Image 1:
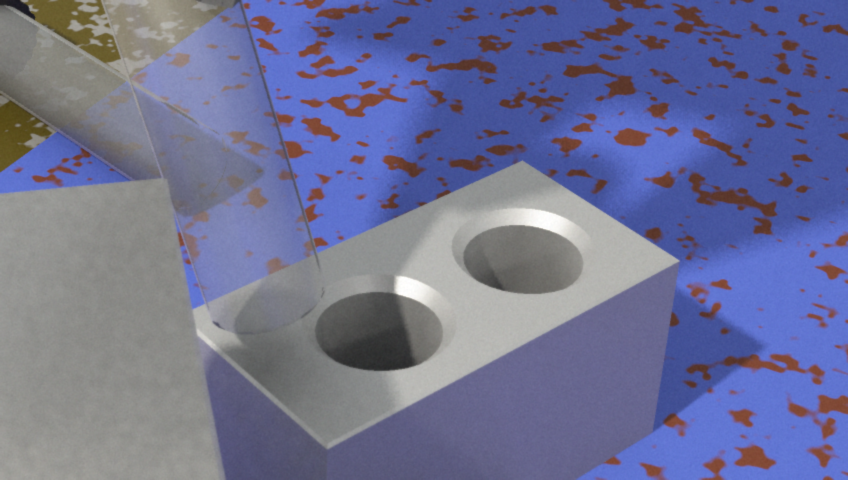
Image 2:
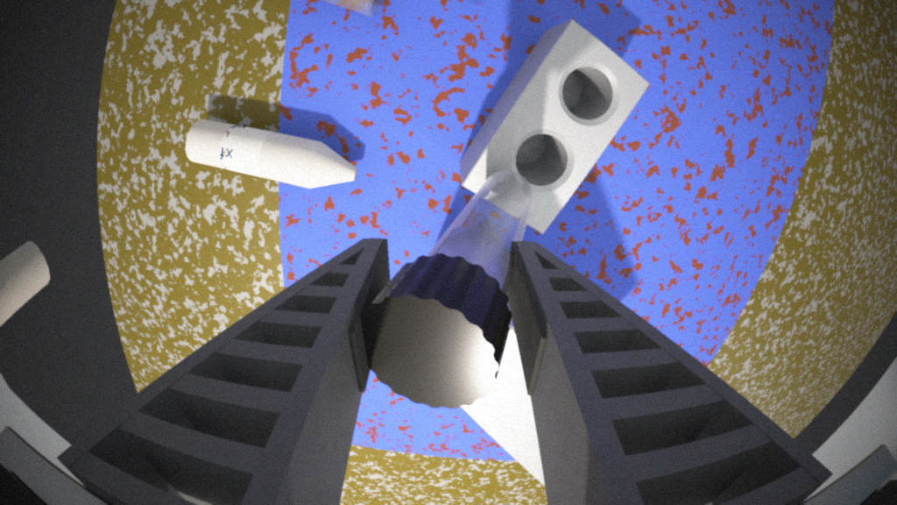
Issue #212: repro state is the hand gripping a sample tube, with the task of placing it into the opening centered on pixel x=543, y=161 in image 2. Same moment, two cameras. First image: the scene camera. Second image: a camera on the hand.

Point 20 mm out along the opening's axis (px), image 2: (558, 176)

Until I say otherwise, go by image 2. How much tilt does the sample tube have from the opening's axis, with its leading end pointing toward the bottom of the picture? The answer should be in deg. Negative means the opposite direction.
1

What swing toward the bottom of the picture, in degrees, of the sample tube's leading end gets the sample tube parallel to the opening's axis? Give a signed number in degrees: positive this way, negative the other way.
-1
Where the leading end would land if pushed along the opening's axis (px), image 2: (504, 188)
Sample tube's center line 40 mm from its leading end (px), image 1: (190, 58)
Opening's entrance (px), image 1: (379, 320)

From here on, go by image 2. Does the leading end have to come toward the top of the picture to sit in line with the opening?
Yes

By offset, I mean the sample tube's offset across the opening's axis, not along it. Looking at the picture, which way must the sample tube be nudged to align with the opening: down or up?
Up
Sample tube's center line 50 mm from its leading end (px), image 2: (475, 258)

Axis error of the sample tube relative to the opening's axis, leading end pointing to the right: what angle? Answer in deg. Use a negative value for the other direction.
16

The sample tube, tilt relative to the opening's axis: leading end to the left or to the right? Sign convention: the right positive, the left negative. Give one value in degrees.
16
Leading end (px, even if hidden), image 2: (507, 194)
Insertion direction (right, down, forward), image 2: [0.01, -0.46, 0.89]
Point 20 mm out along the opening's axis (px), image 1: (382, 213)
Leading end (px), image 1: (269, 303)
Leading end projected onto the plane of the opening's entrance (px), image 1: (270, 341)
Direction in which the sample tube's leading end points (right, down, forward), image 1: [0.22, 0.85, 0.48]
